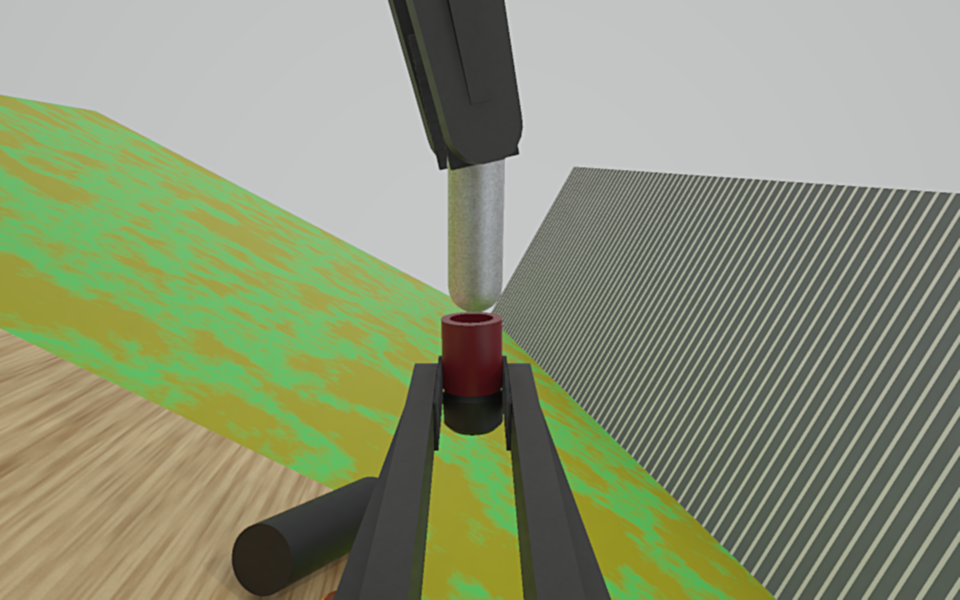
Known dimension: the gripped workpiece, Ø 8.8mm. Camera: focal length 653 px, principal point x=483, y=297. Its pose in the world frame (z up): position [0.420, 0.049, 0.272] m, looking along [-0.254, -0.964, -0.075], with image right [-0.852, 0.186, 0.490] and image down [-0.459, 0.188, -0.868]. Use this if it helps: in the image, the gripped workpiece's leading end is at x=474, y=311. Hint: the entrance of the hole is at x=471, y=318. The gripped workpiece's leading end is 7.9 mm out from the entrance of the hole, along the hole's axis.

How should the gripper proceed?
Swing the gripped workpiece's back end 4.7° further from the camera, pivoting on its tip. Move the gripped workpiece 0.6 mm to the left and 29.3 mm further from the camera. Then guide it straight in.
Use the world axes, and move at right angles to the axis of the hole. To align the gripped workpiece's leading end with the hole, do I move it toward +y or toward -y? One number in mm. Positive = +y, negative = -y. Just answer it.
-29.0
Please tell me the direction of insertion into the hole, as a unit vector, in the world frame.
[-0.51, 0.00, -0.86]
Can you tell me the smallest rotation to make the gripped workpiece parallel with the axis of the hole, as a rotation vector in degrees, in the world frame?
[4, 1, -2]
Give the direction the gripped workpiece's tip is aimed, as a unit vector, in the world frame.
[-0.50, -0.08, -0.86]
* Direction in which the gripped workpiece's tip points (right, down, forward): [-0.01, 0.96, 0.27]
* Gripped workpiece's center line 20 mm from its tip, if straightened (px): x=472, y=186
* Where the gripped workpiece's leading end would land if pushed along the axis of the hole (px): x=475, y=357
